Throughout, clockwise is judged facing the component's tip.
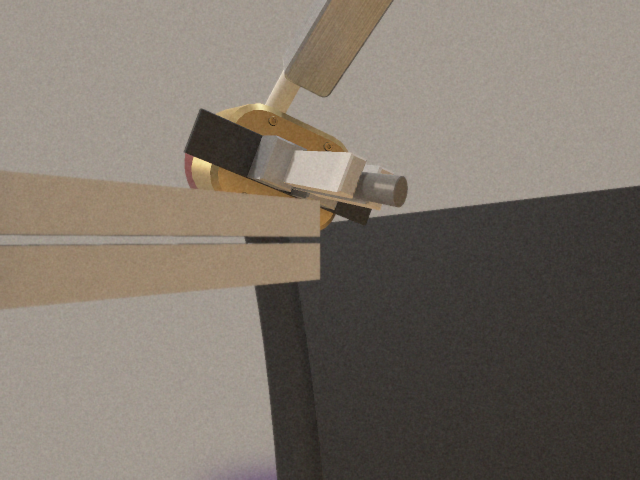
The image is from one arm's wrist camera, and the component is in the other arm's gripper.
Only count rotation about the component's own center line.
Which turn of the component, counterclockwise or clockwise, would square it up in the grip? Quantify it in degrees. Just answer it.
Clockwise, 16 deg

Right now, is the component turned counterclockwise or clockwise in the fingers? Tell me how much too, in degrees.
Counterclockwise, 16 deg
